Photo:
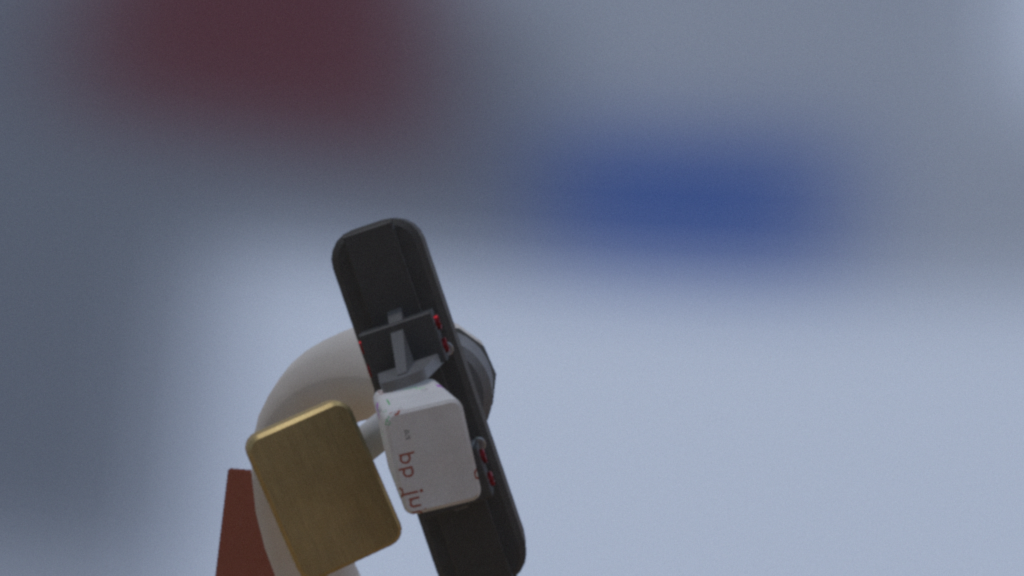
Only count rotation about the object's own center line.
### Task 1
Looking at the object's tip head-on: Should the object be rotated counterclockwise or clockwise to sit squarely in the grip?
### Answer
counterclockwise
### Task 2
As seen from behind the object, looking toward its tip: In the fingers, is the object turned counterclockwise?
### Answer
yes
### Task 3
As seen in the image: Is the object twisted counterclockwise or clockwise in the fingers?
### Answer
clockwise
